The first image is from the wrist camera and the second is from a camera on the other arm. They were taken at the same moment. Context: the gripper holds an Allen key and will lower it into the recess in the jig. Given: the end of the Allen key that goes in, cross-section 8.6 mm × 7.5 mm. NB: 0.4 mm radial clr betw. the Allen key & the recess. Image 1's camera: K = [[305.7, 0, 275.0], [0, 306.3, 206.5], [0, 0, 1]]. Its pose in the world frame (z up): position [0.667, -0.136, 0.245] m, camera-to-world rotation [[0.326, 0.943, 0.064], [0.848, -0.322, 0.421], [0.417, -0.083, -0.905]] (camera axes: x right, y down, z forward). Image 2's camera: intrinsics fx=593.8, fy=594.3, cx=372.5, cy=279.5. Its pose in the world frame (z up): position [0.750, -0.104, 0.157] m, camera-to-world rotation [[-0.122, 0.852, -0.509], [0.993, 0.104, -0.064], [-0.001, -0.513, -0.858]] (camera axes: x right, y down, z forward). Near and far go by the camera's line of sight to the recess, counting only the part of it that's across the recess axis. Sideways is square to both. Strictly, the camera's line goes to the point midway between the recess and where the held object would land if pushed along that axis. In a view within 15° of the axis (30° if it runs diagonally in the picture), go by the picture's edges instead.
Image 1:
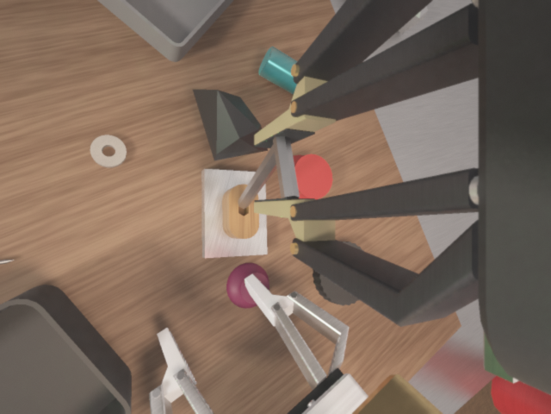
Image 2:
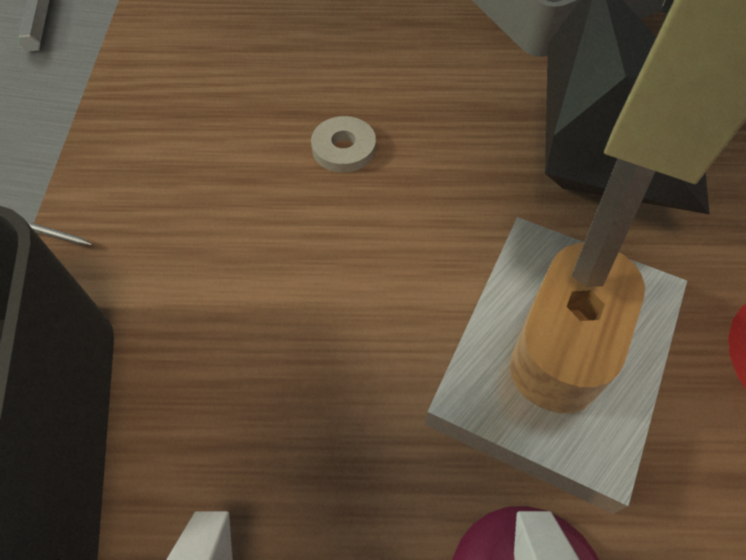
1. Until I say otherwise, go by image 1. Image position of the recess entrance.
x=243, y=209
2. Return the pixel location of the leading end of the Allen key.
x=243, y=203
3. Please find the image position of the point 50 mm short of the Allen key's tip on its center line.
x=263, y=173
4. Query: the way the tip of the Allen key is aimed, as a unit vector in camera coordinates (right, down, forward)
[-0.34, 0.34, 0.88]
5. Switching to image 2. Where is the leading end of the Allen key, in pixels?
x=588, y=277
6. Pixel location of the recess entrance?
x=585, y=305
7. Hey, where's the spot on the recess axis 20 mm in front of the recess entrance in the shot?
x=614, y=261
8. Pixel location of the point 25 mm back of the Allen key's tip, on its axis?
x=624, y=191
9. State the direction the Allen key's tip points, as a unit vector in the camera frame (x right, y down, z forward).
[-0.06, 0.72, 0.69]
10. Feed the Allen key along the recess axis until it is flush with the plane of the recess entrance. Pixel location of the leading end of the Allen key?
x=581, y=288
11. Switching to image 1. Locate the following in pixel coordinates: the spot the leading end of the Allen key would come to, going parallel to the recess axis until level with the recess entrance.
x=240, y=204
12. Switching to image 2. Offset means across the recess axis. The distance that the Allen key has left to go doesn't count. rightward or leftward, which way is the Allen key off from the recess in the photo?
leftward
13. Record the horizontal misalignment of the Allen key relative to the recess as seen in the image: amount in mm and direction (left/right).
2.9 mm left
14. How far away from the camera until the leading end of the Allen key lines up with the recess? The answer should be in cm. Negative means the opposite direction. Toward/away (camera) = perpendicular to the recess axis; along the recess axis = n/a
-0.36
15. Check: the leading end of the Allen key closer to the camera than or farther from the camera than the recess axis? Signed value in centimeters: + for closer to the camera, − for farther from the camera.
-0.36
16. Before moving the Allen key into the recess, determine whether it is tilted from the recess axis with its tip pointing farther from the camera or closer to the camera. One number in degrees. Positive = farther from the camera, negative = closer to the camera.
-14.6
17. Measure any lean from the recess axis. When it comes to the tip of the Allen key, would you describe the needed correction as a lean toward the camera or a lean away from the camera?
Away
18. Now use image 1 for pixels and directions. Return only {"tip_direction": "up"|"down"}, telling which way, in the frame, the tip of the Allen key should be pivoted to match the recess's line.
{"tip_direction": "up"}
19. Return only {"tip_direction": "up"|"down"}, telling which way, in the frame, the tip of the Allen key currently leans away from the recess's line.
{"tip_direction": "down"}
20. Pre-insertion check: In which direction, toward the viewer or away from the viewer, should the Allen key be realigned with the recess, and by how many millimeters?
Away from the viewer, 1.2 mm
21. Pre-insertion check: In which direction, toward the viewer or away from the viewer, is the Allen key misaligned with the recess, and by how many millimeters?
Toward the viewer, 1.2 mm
